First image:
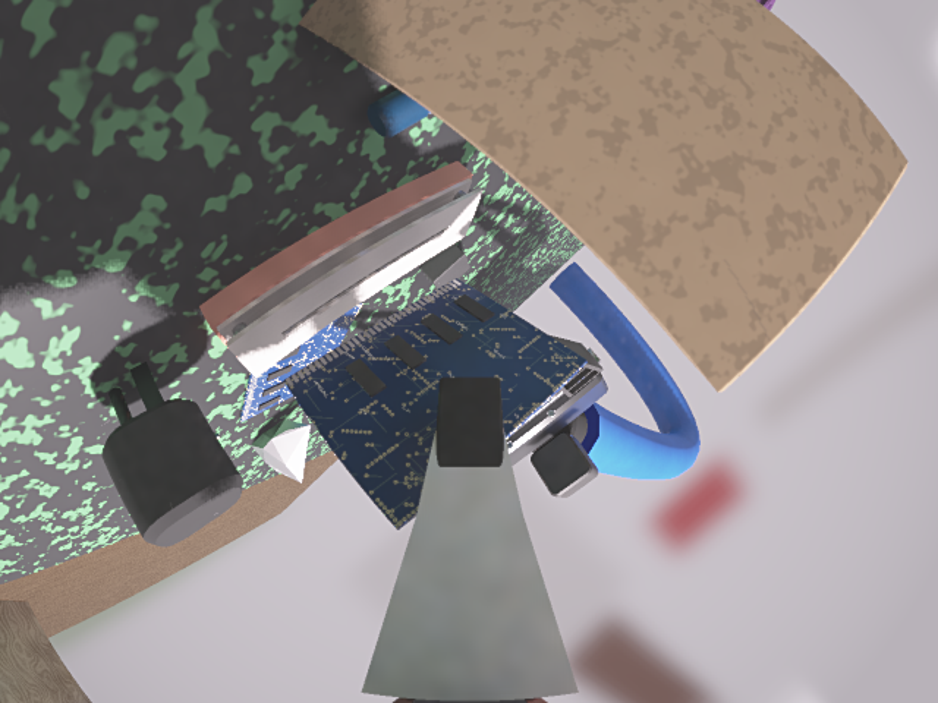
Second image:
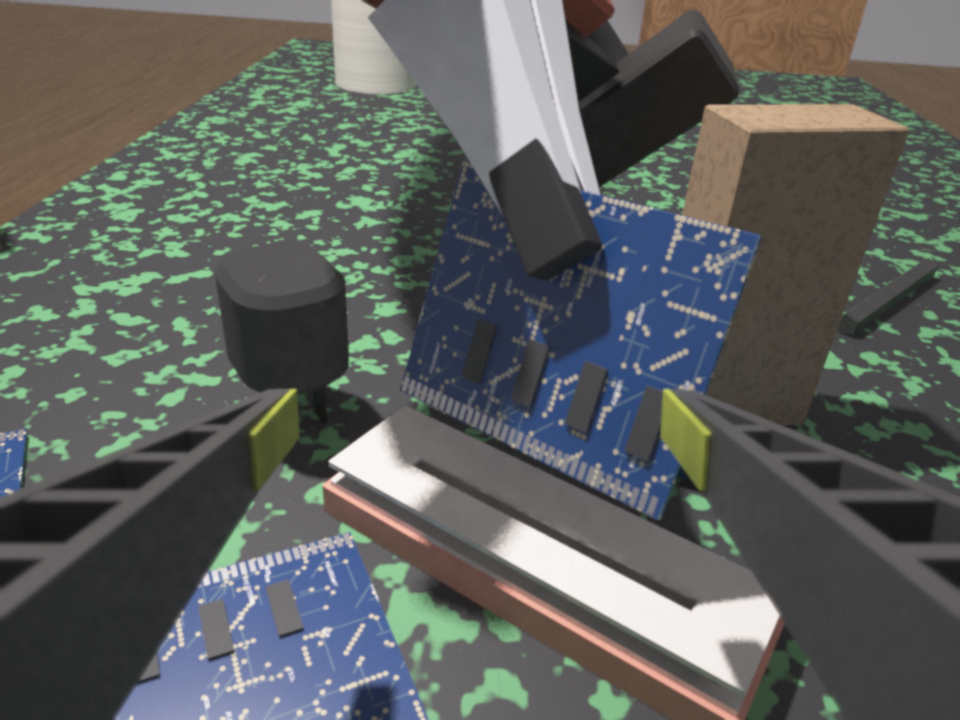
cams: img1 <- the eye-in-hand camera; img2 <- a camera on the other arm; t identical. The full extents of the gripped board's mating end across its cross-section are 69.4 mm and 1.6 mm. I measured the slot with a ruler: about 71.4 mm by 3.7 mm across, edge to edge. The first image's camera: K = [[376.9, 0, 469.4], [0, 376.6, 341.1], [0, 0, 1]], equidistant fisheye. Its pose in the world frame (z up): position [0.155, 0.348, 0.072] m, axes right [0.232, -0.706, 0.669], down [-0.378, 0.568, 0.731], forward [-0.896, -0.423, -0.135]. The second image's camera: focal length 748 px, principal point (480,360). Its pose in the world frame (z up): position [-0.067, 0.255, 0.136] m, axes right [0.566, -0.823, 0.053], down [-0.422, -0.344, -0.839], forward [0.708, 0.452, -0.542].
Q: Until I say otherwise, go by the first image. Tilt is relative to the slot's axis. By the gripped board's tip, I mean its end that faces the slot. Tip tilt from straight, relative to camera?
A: 24° away from the camera.

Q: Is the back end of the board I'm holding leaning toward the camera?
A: Yes.

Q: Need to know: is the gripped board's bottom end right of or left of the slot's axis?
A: left

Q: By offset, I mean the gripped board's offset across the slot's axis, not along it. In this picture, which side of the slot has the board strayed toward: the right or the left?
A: It has strayed toward the left.

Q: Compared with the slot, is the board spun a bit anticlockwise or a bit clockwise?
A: clockwise

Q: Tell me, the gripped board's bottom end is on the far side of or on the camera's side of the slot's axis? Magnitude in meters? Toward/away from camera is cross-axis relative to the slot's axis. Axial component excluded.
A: camera's side, 0.0041 m

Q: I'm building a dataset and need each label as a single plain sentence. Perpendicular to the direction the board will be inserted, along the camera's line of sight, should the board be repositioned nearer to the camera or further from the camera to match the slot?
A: It should be repositioned further from the camera.

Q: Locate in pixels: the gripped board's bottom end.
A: (377,324)

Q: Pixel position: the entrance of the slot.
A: (370,277)

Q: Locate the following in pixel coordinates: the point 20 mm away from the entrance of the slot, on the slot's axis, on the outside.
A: (406,318)

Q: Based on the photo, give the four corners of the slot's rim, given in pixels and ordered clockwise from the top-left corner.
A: (282,333), (447,228), (445,234), (284,338)

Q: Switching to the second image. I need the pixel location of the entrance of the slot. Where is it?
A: (542,524)

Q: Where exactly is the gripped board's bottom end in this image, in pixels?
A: (515,447)

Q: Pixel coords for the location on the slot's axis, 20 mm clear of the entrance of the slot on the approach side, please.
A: (551,454)

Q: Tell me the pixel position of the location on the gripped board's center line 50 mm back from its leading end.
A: (586,223)

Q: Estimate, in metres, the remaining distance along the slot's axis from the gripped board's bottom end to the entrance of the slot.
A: 0.0163 m

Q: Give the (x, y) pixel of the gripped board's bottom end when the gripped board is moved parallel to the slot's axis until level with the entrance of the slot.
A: (510,503)

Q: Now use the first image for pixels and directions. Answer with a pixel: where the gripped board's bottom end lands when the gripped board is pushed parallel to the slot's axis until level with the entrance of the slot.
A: (348,289)

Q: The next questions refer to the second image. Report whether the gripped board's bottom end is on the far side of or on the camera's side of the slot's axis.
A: far side

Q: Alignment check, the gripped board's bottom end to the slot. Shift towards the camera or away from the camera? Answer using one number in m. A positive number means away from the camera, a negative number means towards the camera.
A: -0.0053

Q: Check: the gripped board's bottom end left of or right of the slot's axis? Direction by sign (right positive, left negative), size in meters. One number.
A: -0.0078

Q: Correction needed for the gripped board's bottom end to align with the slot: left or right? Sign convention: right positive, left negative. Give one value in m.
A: +0.0078

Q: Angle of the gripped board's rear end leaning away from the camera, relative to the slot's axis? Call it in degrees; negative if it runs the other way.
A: +23
